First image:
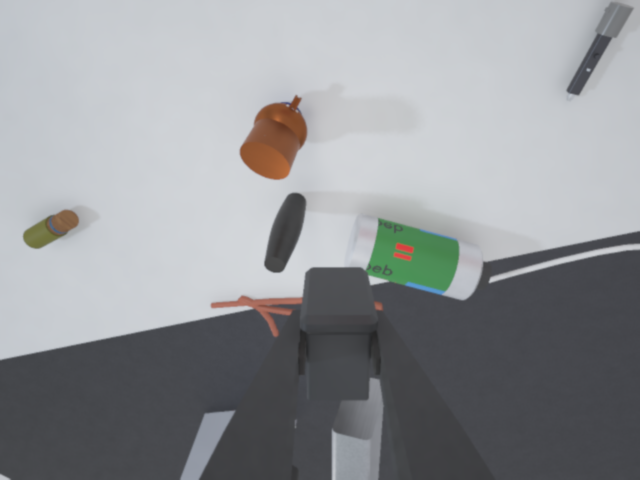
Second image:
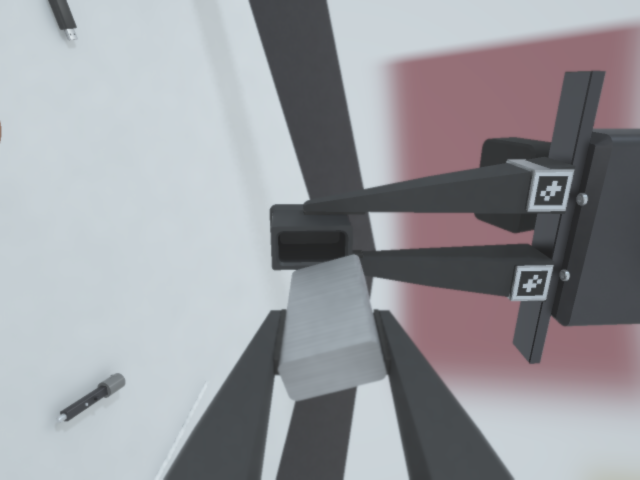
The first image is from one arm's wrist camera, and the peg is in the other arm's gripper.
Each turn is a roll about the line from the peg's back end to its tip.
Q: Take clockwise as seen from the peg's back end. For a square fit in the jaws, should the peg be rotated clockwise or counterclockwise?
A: clockwise

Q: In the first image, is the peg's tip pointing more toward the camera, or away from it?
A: toward

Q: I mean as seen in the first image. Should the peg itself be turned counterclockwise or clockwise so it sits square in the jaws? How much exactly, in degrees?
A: counterclockwise, 17°
